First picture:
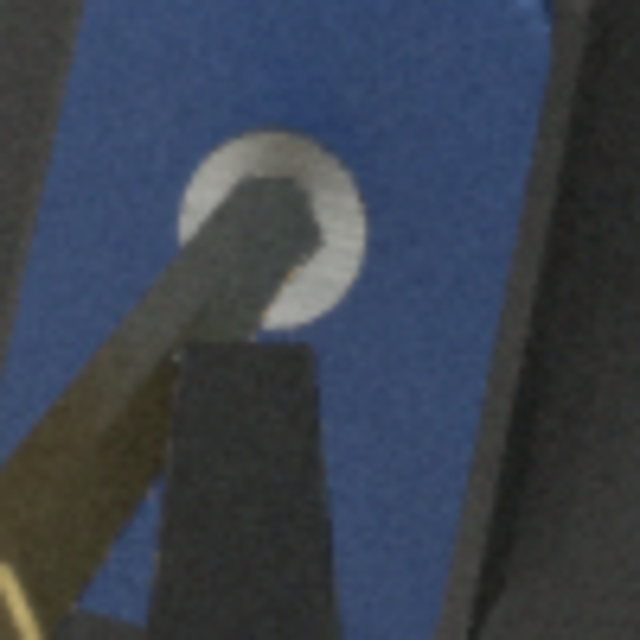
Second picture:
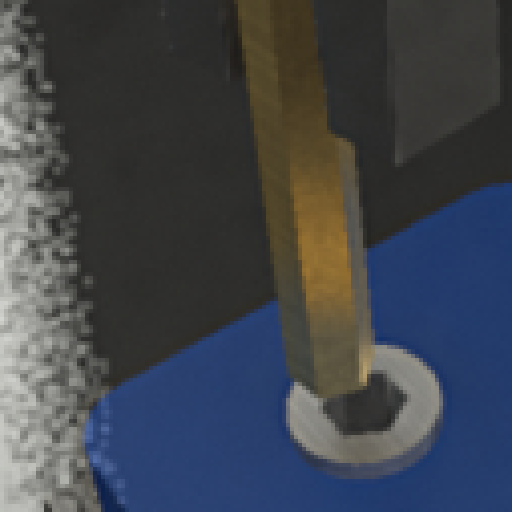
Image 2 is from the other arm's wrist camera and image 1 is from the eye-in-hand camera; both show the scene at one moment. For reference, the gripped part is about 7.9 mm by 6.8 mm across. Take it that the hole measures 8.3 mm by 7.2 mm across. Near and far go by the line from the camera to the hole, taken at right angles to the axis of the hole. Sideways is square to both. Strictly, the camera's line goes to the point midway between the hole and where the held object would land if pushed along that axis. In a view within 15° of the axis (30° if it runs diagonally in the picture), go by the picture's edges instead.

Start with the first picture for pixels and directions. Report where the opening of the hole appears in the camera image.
(271, 229)

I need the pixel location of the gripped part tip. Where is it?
(269, 223)

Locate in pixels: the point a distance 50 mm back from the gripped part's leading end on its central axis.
(59, 507)

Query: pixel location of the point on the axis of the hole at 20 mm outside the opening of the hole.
(233, 328)

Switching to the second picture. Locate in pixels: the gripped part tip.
(332, 368)

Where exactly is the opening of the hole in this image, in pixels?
(364, 403)

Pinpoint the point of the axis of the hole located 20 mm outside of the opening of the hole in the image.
(338, 246)

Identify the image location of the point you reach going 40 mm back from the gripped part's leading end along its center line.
(293, 48)

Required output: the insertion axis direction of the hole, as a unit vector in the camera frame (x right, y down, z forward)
[0.10, 0.78, 0.62]

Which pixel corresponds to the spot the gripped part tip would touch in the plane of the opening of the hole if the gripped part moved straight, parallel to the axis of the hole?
(340, 416)

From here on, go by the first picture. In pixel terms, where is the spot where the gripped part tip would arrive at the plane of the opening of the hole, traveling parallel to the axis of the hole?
(280, 196)

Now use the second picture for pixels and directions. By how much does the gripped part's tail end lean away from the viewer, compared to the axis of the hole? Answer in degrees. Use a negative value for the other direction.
-5

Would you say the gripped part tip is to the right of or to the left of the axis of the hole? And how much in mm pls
left, 2.3 mm

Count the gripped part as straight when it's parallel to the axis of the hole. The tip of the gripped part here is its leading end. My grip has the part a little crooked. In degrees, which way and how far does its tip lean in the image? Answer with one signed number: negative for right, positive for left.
2°

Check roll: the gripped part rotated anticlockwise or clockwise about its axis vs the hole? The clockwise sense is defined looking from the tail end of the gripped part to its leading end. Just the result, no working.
anticlockwise

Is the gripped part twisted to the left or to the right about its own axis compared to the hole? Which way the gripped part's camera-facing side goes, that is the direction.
right

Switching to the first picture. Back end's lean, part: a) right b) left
b

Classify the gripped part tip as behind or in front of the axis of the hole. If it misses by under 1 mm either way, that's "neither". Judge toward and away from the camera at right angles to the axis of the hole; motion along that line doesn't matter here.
in front

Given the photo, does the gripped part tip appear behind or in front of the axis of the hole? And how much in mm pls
in front, 2.5 mm
